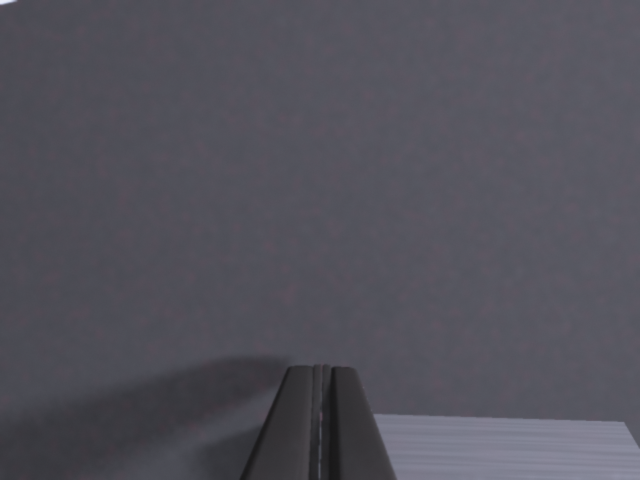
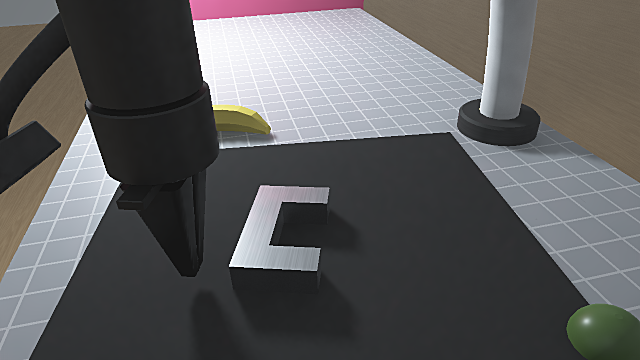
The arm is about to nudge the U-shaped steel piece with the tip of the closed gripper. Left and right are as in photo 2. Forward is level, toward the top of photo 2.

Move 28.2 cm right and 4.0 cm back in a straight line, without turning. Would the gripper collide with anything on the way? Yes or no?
Yes
